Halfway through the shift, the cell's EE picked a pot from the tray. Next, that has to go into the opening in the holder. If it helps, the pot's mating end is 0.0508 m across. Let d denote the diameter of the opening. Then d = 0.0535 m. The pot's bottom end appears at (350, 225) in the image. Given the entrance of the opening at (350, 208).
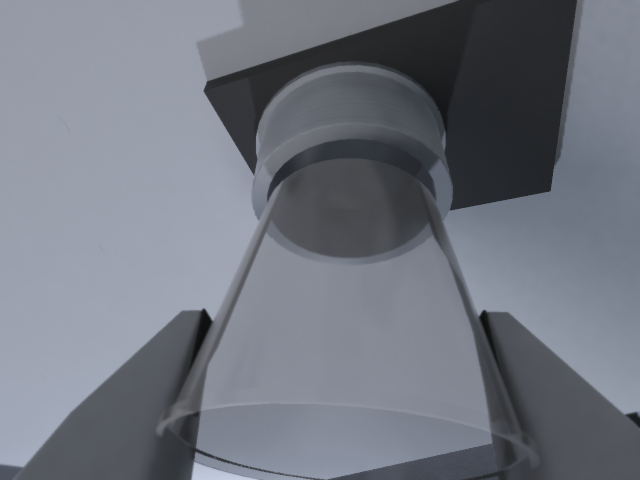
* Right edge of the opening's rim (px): (435, 205)
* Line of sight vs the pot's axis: 48 degrees
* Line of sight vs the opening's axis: 46 degrees
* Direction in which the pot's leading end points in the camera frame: [0.08, -0.77, 0.63]

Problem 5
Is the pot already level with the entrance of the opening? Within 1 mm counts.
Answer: No
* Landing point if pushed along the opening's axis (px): (350, 201)

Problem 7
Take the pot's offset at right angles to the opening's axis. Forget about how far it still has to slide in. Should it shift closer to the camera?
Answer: No

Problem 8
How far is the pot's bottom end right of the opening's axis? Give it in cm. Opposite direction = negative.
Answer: 0.0
